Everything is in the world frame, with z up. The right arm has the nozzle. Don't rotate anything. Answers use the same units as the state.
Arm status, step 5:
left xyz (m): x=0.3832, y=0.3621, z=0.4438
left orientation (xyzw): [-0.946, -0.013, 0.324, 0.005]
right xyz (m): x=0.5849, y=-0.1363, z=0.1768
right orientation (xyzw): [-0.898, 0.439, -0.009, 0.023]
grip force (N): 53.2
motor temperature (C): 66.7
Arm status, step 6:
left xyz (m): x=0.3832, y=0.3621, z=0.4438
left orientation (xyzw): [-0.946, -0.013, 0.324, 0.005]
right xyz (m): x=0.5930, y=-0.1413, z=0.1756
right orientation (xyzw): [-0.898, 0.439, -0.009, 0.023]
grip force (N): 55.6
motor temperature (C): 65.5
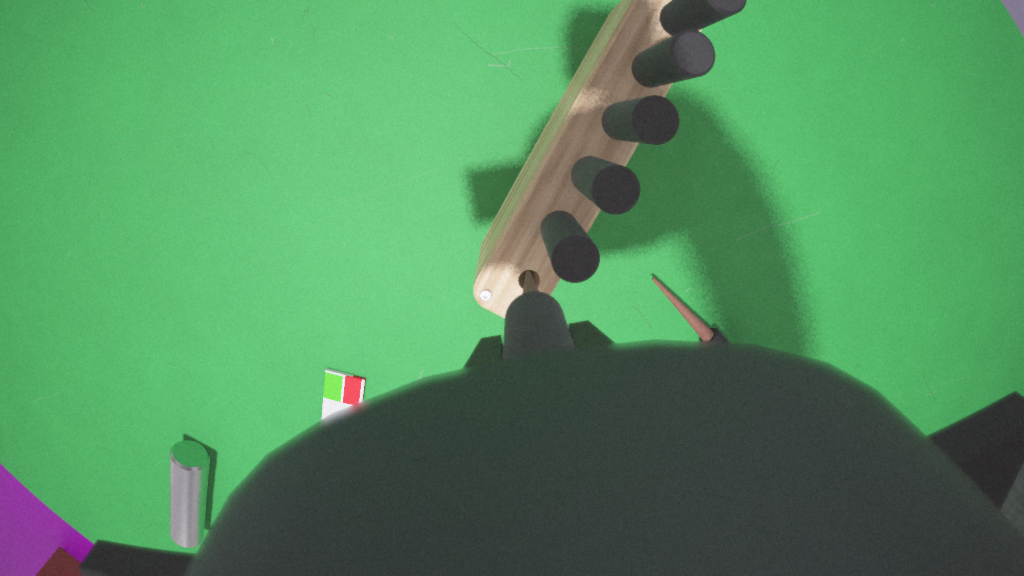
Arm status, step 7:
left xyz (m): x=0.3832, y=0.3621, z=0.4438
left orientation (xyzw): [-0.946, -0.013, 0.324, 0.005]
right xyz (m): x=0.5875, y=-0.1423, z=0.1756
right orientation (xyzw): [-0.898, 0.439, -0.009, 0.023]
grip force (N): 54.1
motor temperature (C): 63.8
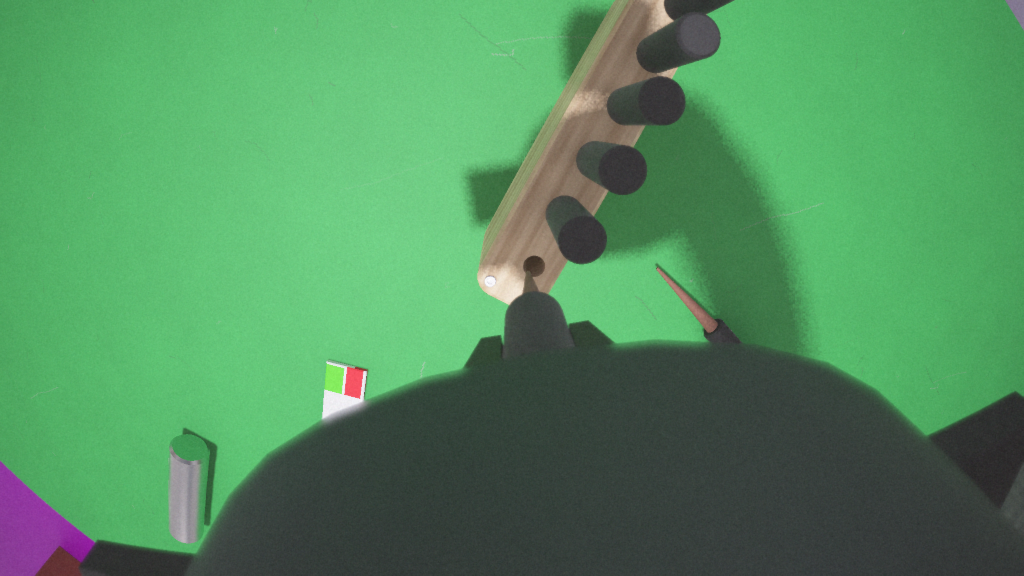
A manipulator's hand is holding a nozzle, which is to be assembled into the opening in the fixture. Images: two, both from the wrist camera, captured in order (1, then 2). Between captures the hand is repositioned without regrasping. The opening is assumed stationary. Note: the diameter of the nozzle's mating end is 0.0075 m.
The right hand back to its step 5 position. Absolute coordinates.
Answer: x=0.5849, y=-0.1363, z=0.1768
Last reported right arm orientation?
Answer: [-0.898, 0.439, -0.009, 0.023]
